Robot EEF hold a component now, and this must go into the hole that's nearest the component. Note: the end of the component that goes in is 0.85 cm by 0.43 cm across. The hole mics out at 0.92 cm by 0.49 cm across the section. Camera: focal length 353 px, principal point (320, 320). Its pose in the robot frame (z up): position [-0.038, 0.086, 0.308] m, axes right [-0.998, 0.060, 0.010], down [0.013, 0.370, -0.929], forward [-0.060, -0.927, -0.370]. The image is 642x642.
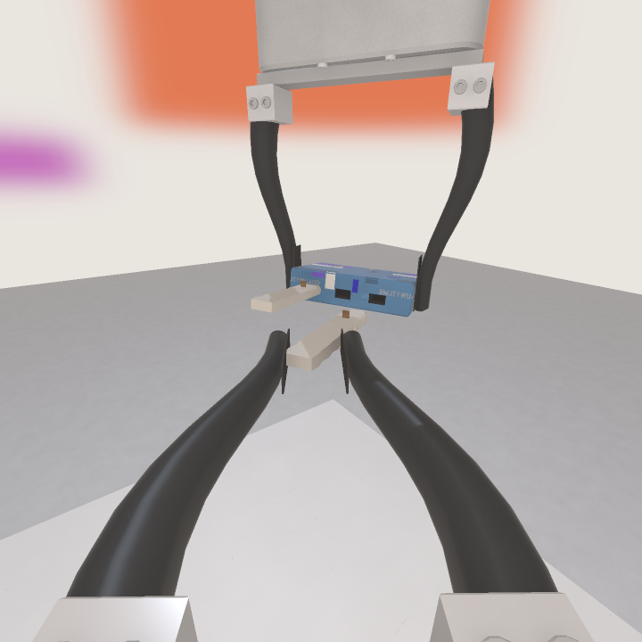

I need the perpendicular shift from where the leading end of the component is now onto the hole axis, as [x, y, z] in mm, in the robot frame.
[-2.4, 0.7, 3.1]
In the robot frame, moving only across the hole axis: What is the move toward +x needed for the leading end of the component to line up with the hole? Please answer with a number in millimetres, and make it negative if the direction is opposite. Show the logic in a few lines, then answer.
Move to the right ≈ 2.6 mm, along [-0.90, 0.43, 0.06]
Move toward the bottom of the picture ≈ -3.0 mm, along [0.00, 0.14, -0.99]
x: 2.6 × -0.9 + -3.0 × 0.0 = -2.3 mm
Answer: -2.3
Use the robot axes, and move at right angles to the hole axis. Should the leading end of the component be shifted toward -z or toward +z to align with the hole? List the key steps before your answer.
Move to the right ≈ 2.6 mm, along [-0.90, 0.43, 0.06]
Move toward the bottom of the picture ≈ -3.0 mm, along [0.00, 0.14, -0.99]
z: 2.6 × 0.06 + -3.0 × -0.99 = 3.1 mm
Answer: +z
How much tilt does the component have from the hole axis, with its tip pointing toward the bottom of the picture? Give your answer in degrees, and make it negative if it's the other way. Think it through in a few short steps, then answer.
Tip at (359, 313)
50 mm back along its center line: (316, 346)
If it were straight, that would be at (323, 338)
The difference has a component of 9.0 px toward the bottom of the picture
At about 2.44 px/mm, that's 9.0 / 2.44 = 3.7 mm
Its rear end leans asin(3.7 / 50) = 4° that way, so its tip points toward the top of the picture
Answer: -4
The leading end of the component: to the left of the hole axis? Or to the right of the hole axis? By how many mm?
Left, 2.6 mm
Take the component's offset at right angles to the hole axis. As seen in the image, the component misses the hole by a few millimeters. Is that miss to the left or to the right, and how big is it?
To the left, 2.6 mm
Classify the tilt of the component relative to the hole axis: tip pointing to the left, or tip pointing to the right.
Right
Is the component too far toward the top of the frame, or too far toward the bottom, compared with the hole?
Too far toward the bottom
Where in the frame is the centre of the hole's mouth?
(377, 299)
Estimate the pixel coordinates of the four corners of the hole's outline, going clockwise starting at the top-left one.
(369, 294), (385, 296), (384, 304), (368, 302)
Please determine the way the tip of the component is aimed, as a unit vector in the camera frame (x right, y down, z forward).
[0.43, -0.28, 0.86]
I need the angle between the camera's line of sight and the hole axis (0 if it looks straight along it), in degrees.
16°
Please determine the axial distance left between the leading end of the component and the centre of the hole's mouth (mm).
28.3 mm
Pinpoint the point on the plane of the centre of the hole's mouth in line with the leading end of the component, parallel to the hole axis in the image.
(372, 304)
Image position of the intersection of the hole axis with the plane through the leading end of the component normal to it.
(364, 308)
